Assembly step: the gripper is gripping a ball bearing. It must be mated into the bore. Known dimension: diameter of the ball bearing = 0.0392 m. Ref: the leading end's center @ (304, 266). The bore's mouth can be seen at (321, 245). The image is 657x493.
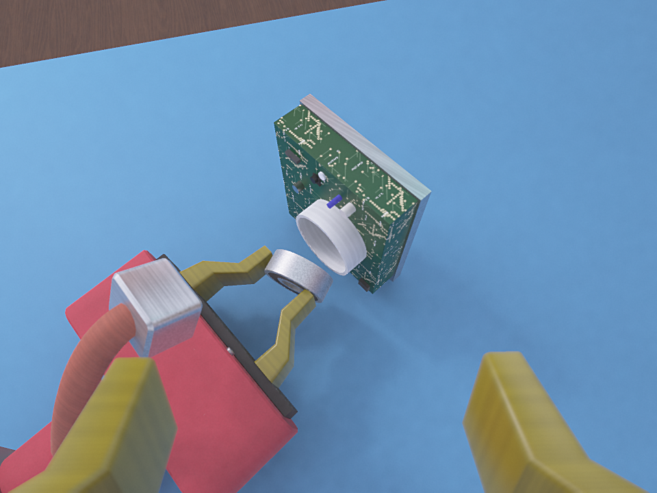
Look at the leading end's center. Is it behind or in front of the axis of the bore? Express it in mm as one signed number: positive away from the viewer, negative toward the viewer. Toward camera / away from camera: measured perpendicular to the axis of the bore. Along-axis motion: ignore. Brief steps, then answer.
Leading end at (304, 266), bore at (321, 245)
Gap along the axis ≈ 12.8 mm
Pushed straight in, it lands at (320, 253)
Its miss has a component of 5.8 px away from the viewer
Scale that way ≈ 0.47 px/mm
Offset = 5.8 / 0.47 = 12.3 mm
Final answer: +12.3
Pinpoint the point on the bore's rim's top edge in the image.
(299, 219)
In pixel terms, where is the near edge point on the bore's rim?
(329, 238)
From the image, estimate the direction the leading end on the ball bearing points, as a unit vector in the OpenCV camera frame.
[0.46, -0.84, 0.28]
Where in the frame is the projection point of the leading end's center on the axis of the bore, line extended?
(304, 259)
